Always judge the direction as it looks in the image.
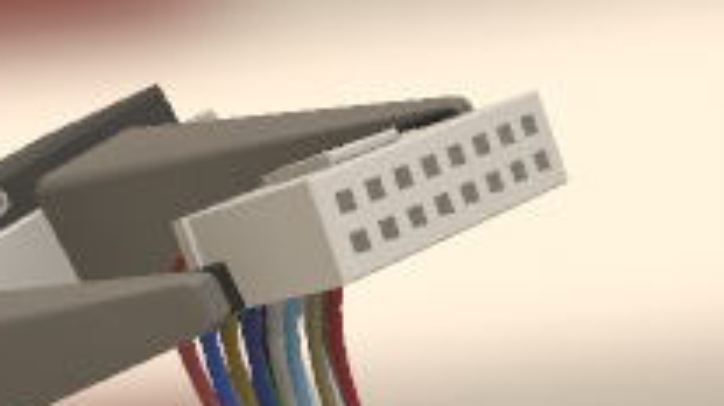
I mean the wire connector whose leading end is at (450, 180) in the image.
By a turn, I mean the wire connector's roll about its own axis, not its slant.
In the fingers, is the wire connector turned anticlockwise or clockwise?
clockwise
